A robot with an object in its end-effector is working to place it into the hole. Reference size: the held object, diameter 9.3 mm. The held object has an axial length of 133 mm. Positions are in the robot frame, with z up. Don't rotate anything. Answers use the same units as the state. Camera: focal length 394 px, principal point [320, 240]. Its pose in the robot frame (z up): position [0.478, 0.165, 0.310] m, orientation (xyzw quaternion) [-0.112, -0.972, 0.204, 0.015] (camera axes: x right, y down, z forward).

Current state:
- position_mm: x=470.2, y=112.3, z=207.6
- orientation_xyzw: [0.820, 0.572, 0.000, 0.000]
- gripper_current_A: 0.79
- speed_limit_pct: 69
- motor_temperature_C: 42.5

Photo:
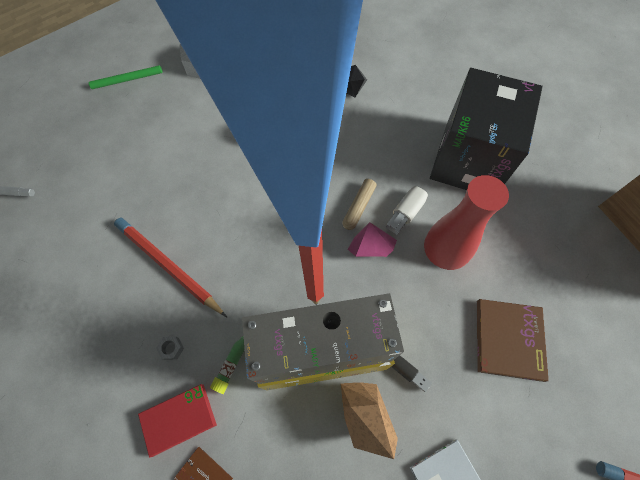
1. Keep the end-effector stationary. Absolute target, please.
x=470.2, y=112.3, z=207.6
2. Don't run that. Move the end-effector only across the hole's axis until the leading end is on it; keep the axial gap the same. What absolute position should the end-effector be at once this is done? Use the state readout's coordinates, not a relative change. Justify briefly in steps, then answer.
Now at x=470.2, y=112.3, z=207.6
Move by x=-6.9, y=7.8, z=0.0
x: 470.2 - 6.9 = 463.3
y: 112.3 + 7.8 = 120.1
z: 207.6 + 0.0 = 207.6
Final answer: x=463.3, y=120.1, z=207.6
